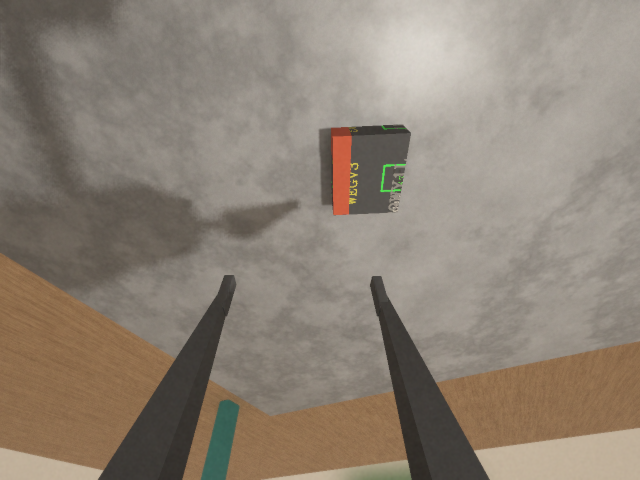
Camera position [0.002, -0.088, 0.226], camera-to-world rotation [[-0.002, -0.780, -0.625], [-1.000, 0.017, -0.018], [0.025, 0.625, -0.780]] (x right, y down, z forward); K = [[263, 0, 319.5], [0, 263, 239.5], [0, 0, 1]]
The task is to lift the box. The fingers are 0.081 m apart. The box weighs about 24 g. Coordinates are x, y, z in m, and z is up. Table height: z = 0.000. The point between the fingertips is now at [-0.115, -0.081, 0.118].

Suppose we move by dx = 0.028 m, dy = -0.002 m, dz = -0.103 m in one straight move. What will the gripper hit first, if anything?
The box

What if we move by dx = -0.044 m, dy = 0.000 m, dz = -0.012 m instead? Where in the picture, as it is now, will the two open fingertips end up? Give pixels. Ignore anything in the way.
[251, 308] and [360, 308]

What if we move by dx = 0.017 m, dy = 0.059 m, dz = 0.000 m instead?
[121, 261] and [269, 262]
